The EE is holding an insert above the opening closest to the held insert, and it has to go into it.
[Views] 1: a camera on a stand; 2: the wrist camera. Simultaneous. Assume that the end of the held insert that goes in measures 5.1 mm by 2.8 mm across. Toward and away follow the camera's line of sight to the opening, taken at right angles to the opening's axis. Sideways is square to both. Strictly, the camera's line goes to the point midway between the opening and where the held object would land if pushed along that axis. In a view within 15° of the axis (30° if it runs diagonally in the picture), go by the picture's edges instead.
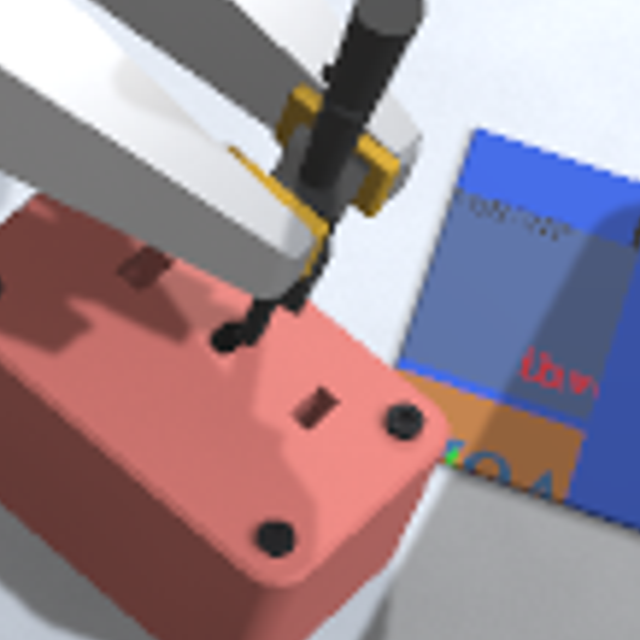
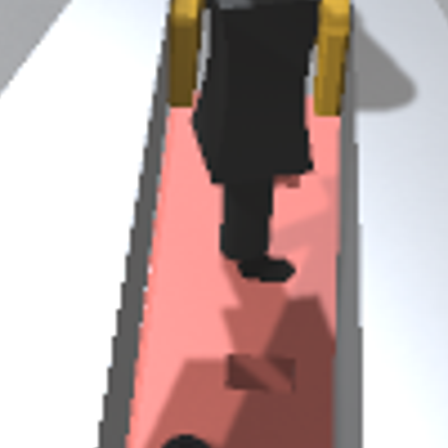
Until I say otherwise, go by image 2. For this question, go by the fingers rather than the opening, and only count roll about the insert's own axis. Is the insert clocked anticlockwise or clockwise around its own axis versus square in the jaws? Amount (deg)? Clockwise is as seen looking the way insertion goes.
Can't tell exactly from this view: probably between 3° anticlockwise and 32° anticlockwise. I'd look again from closer, or from another side.
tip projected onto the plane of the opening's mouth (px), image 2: (243, 255)
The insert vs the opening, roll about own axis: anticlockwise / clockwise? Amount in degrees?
Hard to tell from this view: somewhere between 9° anticlockwise and 38° anticlockwise. I'd look again from closer, or from another side.
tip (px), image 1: (252, 330)
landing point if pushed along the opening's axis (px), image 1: (251, 333)
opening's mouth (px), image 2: (266, 268)
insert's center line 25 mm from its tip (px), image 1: (300, 218)
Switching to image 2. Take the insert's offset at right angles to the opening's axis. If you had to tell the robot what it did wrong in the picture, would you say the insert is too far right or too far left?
I'd say it's too far left.
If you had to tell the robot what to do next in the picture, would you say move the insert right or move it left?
I'd say move it right.
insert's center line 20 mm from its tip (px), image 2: (254, 98)
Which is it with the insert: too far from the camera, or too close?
Too far from the camera, 1.5 mm.
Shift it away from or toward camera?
Toward
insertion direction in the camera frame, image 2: [-0.05, 0.82, 0.57]
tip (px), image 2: (244, 250)
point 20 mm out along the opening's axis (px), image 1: (261, 246)
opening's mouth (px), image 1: (228, 336)
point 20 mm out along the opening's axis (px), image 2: (280, 121)
